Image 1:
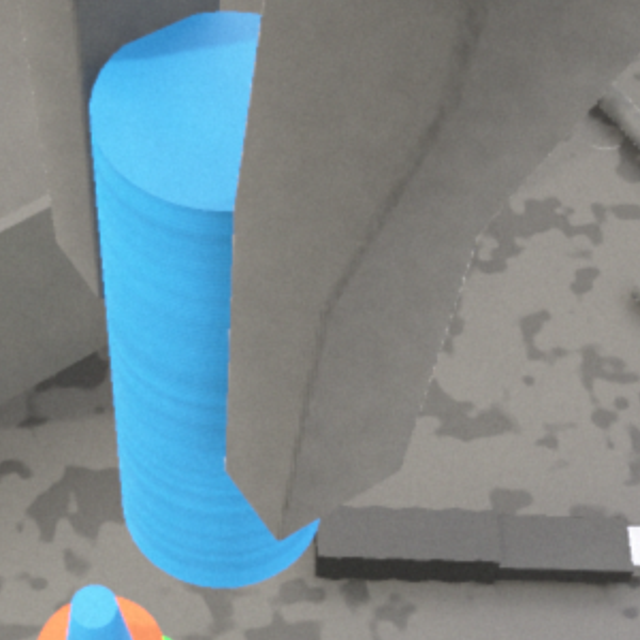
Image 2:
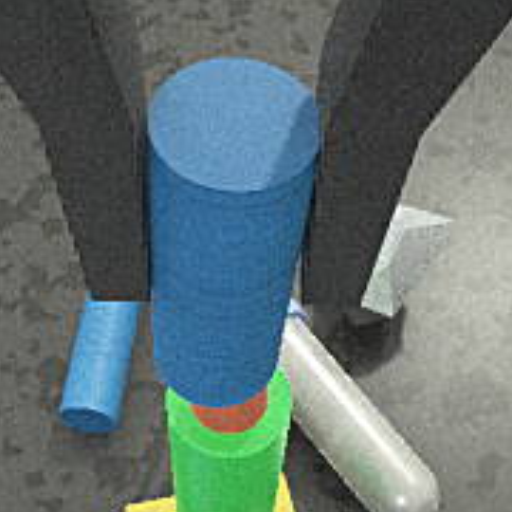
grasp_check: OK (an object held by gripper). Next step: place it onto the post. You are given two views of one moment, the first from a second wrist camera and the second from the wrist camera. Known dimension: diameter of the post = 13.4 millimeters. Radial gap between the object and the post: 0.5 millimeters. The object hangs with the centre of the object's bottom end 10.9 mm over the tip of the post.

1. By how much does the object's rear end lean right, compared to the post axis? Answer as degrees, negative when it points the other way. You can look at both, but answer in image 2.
+2
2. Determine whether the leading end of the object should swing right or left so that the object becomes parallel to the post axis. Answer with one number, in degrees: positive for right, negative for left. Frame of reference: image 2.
+2
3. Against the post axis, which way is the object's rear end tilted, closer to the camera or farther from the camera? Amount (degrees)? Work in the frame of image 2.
closer, 1°
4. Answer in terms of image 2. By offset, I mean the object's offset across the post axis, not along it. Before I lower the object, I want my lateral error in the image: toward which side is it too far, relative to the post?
The left.
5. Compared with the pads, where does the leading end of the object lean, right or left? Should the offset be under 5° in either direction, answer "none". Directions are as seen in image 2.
none
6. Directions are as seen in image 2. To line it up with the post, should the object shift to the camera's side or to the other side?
the other side
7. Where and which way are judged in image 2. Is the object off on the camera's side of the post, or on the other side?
the camera's side
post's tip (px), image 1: (94, 606)
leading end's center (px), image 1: (222, 499)
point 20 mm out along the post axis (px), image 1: (80, 496)
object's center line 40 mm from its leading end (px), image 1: (226, 176)
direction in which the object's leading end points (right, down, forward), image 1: [0.00, 0.61, 0.80]
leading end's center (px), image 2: (216, 351)
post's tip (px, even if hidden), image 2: (231, 316)
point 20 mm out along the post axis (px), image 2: (234, 238)
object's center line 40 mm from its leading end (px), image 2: (232, 162)
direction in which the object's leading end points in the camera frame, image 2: [-0.04, 0.56, 0.83]
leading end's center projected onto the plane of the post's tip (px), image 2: (215, 388)
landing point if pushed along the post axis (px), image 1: (220, 558)
